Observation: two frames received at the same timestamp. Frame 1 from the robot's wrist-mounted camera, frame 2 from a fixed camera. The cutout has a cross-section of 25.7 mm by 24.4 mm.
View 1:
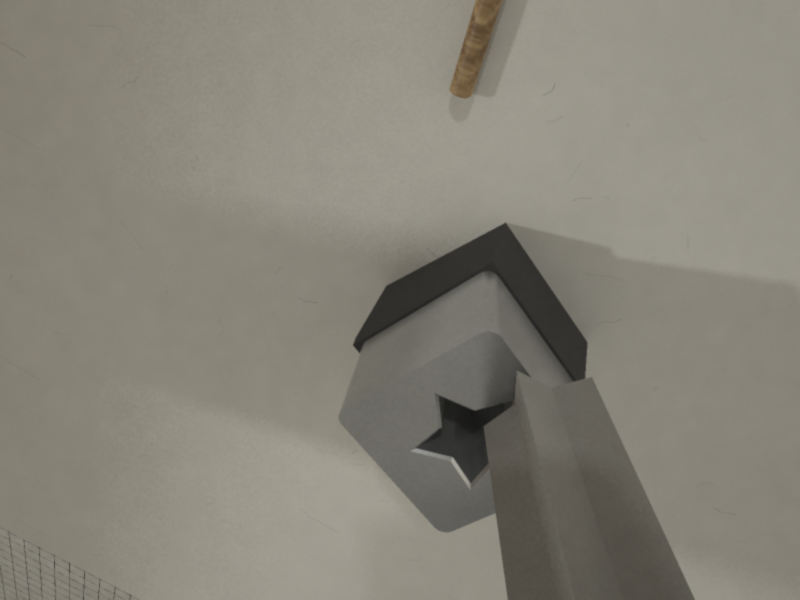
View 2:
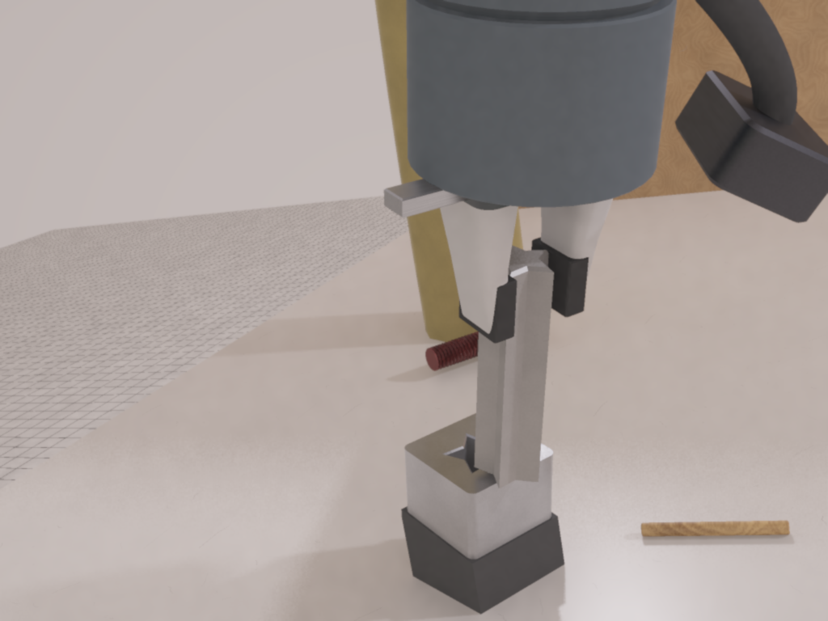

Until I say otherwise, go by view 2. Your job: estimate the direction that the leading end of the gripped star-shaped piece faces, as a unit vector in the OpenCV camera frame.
[0.01, 0.86, 0.50]

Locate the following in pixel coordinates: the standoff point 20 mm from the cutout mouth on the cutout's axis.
(480, 407)

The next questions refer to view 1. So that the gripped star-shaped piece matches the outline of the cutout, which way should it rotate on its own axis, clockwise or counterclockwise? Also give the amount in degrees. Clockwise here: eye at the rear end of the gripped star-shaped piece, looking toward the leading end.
counterclockwise, 5°

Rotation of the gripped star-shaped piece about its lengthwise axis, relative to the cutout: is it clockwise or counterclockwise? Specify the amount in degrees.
clockwise, 5°

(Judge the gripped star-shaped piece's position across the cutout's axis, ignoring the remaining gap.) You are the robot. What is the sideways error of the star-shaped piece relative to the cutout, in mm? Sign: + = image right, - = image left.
+15 mm

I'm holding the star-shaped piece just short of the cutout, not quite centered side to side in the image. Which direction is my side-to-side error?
Rightward.

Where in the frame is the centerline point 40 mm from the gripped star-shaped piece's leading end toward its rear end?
(591, 571)

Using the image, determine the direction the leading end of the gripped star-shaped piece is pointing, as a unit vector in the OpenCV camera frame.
[0.04, -0.42, 0.90]

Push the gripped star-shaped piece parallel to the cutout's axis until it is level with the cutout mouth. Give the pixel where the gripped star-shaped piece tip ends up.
(543, 410)

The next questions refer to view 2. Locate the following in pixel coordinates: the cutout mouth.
(480, 452)

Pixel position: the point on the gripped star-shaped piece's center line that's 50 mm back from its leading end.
(515, 357)

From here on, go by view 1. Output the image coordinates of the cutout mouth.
(473, 439)

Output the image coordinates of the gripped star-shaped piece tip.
(543, 412)

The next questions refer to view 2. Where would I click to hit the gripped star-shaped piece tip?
(509, 470)

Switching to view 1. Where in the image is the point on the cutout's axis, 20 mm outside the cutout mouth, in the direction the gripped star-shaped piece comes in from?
(471, 508)

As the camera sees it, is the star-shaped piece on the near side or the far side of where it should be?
the near side

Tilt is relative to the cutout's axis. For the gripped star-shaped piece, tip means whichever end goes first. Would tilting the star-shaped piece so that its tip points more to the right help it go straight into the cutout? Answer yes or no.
yes

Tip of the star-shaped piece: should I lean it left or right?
Right.

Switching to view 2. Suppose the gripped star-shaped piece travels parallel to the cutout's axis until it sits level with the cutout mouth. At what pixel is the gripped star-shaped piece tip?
(509, 472)

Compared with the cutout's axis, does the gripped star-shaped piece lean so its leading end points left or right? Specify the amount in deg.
left, 2°

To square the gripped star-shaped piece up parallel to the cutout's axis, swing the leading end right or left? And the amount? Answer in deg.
right, 2°
